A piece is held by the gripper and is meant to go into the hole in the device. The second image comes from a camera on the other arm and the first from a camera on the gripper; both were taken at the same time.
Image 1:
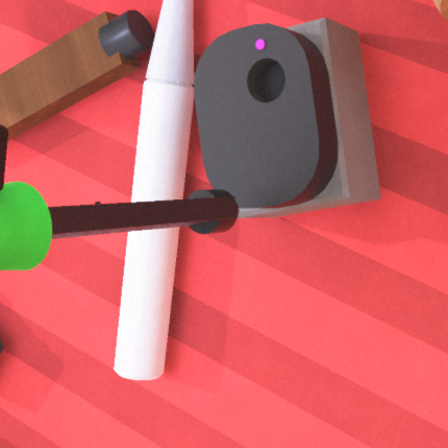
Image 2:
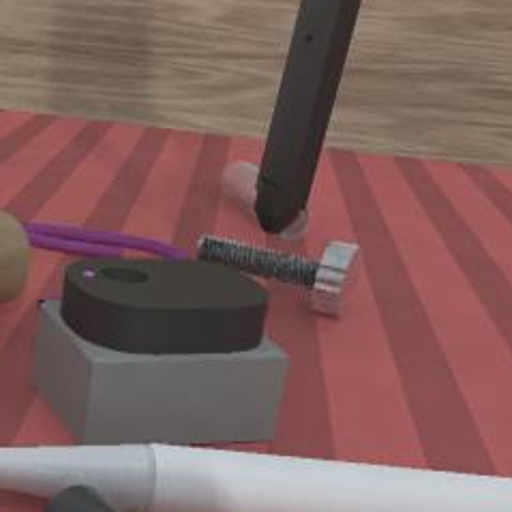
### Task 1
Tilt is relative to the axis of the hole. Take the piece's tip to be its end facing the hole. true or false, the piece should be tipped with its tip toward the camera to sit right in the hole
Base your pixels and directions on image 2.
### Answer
true
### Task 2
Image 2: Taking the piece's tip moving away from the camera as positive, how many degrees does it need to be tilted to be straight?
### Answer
-2.5°
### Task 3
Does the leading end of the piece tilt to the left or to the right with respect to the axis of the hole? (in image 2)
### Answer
Left
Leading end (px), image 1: (231, 209)
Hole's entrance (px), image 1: (265, 80)
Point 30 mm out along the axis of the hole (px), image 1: (176, 58)
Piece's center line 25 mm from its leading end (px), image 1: (143, 216)
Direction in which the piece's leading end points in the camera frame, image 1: [0.47, -0.10, 0.88]
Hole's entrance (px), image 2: (124, 274)
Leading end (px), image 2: (271, 230)
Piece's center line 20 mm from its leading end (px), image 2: (298, 124)
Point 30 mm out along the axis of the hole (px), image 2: (146, 115)
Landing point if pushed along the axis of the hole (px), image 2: (261, 283)
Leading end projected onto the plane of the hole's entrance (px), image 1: (259, 209)
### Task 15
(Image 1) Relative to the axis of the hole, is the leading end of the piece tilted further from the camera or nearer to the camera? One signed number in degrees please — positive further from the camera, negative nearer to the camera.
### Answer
-3.2
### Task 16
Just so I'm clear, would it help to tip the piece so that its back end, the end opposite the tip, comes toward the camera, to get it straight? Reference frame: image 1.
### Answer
Yes
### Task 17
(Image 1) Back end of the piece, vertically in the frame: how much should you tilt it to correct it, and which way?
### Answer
2.8°, up
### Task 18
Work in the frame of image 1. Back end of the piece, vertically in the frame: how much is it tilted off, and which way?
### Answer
2.8°, down
